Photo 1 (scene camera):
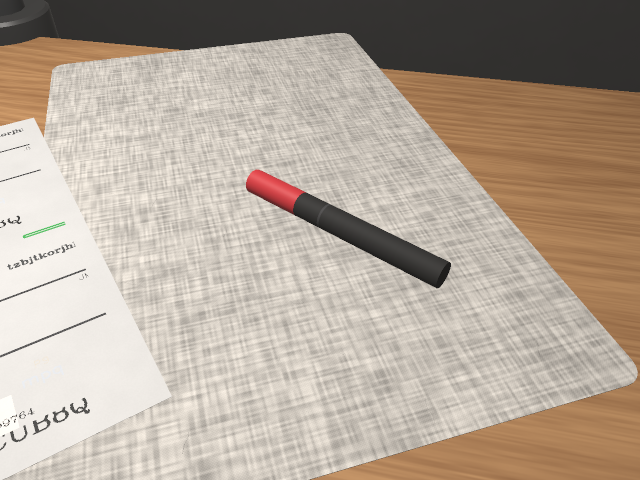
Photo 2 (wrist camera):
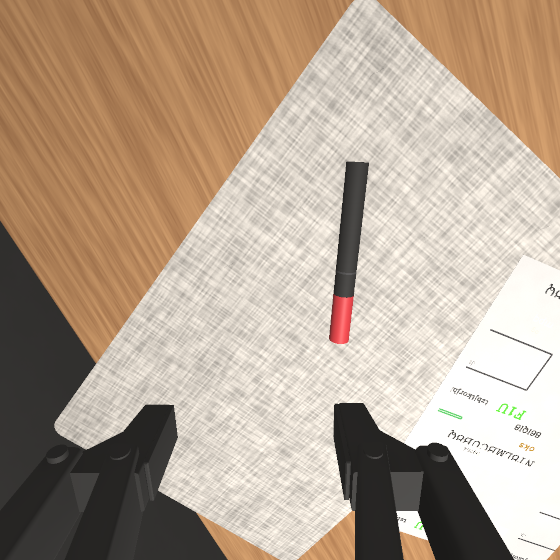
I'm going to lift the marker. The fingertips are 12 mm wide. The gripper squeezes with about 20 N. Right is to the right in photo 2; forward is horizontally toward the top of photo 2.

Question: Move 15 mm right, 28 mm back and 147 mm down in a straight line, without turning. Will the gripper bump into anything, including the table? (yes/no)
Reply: no
